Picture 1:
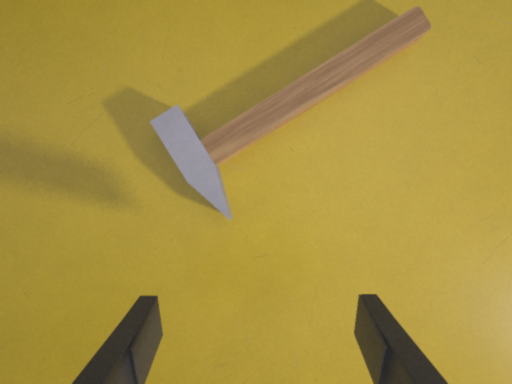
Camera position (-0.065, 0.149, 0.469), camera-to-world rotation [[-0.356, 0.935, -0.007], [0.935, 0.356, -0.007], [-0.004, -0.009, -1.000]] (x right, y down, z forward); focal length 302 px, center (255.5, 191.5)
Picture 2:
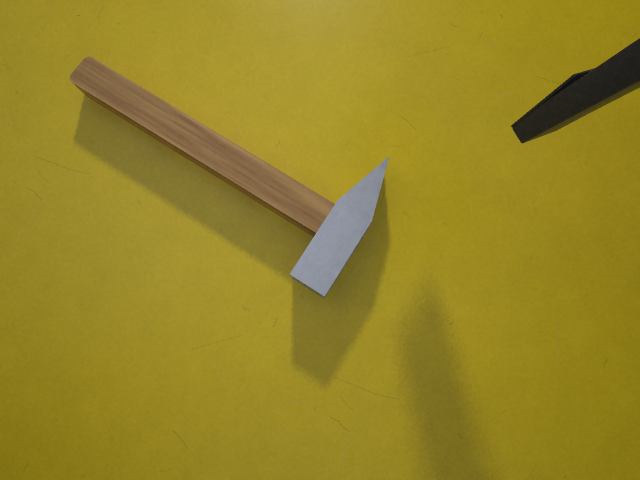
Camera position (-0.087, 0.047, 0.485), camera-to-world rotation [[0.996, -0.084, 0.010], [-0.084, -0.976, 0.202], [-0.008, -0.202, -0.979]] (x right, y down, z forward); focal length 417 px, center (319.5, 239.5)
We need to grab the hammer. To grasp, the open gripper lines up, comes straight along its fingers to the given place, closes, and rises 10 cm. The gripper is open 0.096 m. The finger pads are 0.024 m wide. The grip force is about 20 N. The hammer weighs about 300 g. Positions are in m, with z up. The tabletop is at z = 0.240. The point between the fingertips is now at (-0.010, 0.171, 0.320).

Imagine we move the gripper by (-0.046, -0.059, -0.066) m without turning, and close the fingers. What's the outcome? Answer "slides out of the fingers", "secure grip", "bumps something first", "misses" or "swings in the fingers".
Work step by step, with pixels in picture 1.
Open fingertips: (136, 187) and (270, 186)
Their height above the table: 0.014 m
Way in: clear.
The fingers overlap it by 0.013 m from their tips.
Width at the pads: 0.030 m
Once gripped, the pads press on it about 10° from head-on.
Weight: about 300 g
Center of mass: (208, 149)
The pads can hold that.
Answer: secure grip

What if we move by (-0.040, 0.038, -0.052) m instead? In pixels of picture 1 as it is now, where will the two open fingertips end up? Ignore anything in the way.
(261, 248) and (406, 246)

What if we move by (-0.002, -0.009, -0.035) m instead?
(166, 284) and (324, 283)
